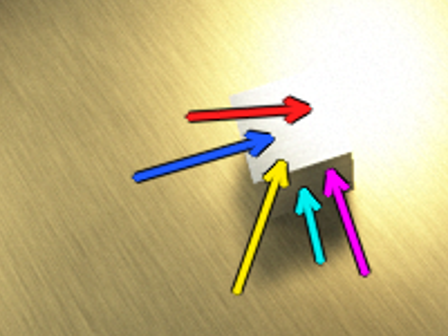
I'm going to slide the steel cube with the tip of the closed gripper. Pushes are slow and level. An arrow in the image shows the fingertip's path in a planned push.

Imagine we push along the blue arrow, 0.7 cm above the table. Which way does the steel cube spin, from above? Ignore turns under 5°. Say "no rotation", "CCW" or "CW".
CW
